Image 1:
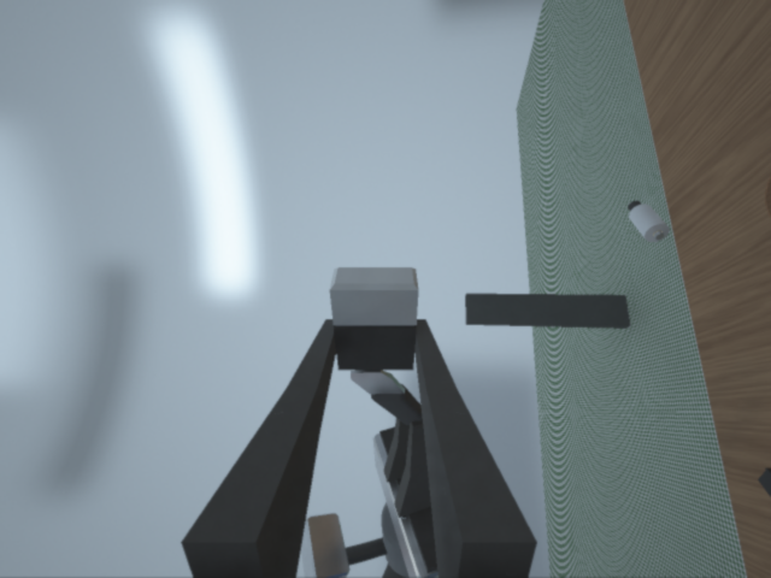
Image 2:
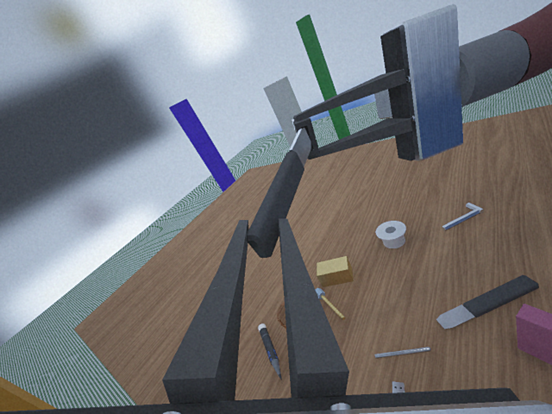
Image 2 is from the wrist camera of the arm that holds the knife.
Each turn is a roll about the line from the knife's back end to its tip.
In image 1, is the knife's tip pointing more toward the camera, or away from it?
Toward
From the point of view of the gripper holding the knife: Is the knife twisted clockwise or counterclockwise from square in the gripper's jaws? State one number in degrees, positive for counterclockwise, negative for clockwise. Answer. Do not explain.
28
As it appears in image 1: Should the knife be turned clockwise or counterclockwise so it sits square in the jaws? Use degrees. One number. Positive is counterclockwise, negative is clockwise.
28
